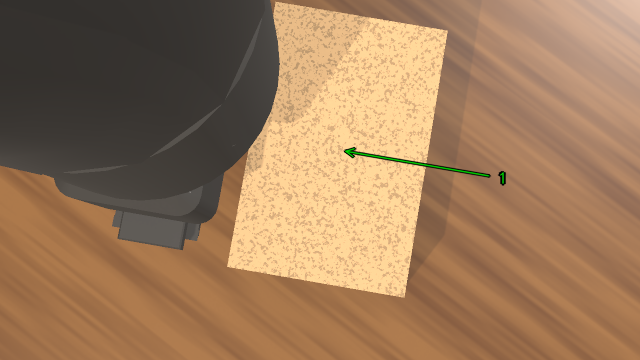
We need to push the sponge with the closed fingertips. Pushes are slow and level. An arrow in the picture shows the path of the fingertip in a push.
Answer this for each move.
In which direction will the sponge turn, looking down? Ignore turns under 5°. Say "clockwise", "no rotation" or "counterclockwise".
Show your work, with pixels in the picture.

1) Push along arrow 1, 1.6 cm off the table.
Center of mass: [338, 152]
Path: [488, 175] to [345, 151]
The line of the push goes through the center of mass.
That leaves almost no lever to turn it.
Answer: no rotation
